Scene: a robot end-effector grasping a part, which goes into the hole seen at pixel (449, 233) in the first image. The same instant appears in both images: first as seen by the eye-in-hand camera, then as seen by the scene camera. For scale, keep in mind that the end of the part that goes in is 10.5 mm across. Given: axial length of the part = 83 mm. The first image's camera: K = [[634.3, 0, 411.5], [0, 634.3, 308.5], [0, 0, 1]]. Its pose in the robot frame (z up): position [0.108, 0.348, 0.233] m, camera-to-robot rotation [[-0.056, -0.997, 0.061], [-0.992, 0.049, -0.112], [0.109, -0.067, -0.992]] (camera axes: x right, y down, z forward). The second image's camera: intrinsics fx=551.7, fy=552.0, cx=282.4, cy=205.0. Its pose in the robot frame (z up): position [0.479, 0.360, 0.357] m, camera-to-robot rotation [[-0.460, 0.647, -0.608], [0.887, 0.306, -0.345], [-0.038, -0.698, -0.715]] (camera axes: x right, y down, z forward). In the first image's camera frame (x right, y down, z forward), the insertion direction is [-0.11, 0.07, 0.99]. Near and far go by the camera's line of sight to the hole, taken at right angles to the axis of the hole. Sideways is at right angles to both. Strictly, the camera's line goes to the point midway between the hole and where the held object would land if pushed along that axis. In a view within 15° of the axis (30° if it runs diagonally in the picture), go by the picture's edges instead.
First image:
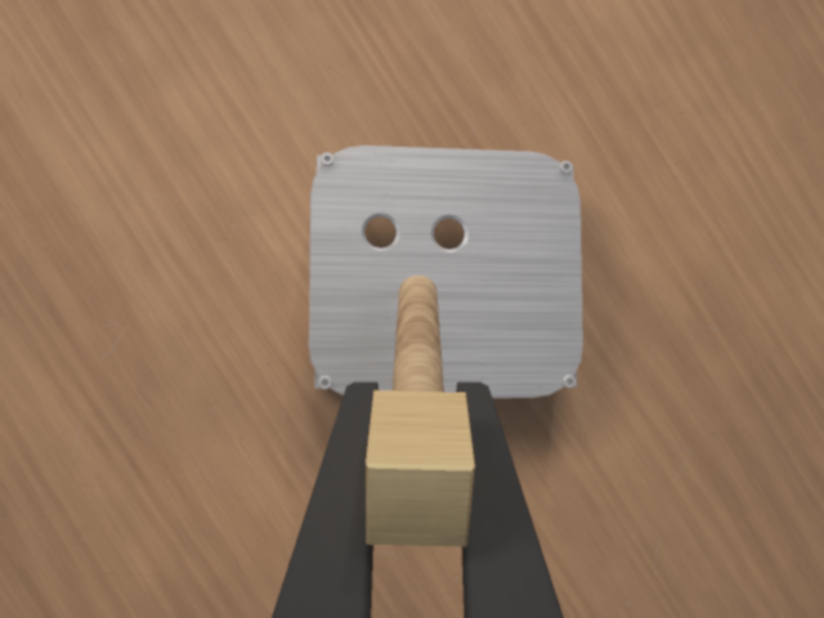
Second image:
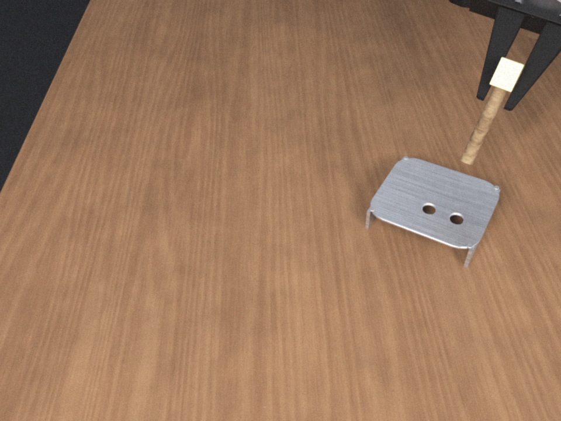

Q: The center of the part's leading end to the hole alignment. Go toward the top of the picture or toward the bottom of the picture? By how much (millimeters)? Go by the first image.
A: Up, 24 mm
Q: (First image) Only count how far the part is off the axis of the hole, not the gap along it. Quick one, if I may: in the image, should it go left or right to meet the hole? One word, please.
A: right
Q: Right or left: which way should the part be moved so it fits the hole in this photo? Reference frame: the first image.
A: right
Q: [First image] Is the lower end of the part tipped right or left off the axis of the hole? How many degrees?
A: Right, 6 degrees
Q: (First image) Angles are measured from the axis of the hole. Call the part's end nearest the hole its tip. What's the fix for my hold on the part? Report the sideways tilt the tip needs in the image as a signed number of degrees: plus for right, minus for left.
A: -6°
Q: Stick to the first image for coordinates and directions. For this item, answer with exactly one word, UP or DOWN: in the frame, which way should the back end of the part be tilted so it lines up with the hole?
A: UP
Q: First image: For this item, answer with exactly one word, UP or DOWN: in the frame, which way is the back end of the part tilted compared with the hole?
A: DOWN
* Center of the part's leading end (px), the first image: (418, 293)
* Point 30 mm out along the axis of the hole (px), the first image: (466, 214)
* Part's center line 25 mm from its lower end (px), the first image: (418, 335)
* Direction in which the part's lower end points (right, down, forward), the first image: [0.01, -0.43, 0.90]
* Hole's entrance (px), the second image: (429, 208)
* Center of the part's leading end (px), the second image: (466, 162)
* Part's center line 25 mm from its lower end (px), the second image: (479, 132)
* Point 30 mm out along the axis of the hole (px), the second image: (434, 182)
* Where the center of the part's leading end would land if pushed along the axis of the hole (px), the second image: (456, 196)
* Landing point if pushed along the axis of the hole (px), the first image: (404, 304)
